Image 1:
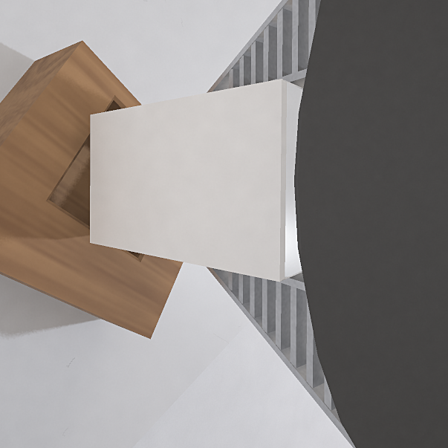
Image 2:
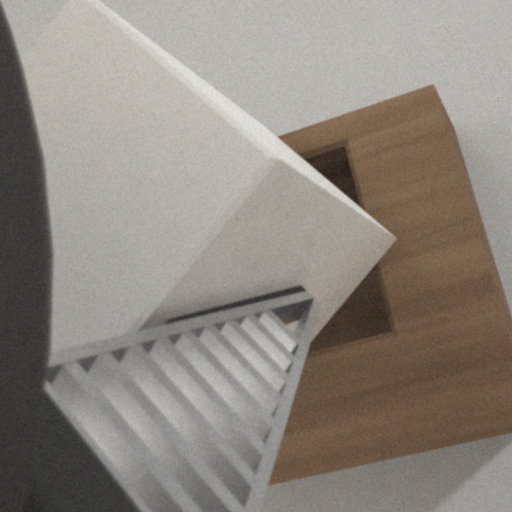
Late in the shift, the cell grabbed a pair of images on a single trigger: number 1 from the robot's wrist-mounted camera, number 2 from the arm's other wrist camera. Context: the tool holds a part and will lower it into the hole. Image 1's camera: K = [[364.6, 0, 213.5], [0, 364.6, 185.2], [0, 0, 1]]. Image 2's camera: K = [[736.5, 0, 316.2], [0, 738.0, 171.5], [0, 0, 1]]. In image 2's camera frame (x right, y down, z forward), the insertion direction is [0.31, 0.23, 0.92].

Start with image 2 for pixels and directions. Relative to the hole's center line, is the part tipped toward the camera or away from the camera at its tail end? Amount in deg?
0 degrees

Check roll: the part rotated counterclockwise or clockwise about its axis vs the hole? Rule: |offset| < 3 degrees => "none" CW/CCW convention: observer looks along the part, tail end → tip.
counterclockwise

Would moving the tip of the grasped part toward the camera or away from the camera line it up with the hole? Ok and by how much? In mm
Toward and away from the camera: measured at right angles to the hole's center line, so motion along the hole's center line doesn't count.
0.5 mm toward
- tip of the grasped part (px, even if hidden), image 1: [139, 179]
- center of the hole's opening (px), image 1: [128, 181]
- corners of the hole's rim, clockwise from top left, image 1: [115, 99], [183, 169], [139, 258], [50, 199]
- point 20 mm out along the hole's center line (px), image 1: [171, 182]
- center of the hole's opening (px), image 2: [277, 260]
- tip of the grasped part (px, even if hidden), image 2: [267, 251]
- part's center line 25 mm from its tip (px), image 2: [209, 232]
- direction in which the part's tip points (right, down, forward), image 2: [0.31, 0.22, 0.93]
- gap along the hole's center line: 4.7 mm
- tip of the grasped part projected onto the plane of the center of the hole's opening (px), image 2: [276, 255]
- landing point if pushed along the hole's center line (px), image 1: [129, 179]
